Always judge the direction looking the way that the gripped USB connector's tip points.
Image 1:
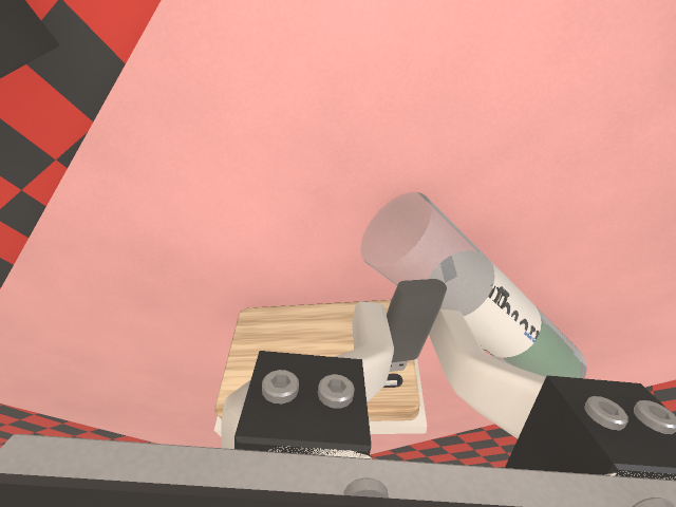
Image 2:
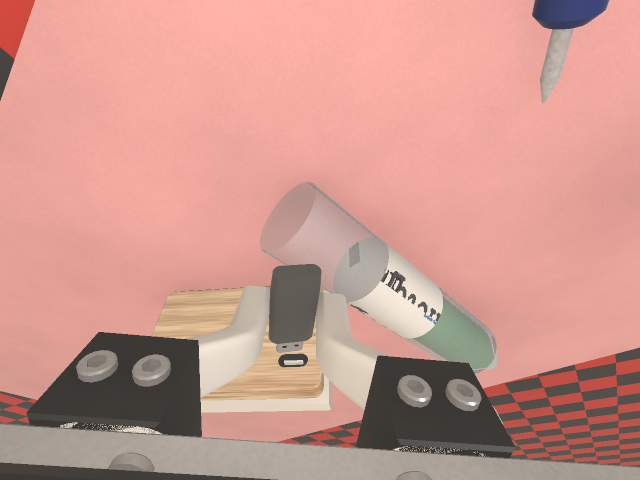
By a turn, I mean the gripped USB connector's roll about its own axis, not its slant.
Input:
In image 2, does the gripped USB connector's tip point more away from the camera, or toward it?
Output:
Away
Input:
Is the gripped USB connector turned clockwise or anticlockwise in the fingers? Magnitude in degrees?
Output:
12.9 deg anticlockwise
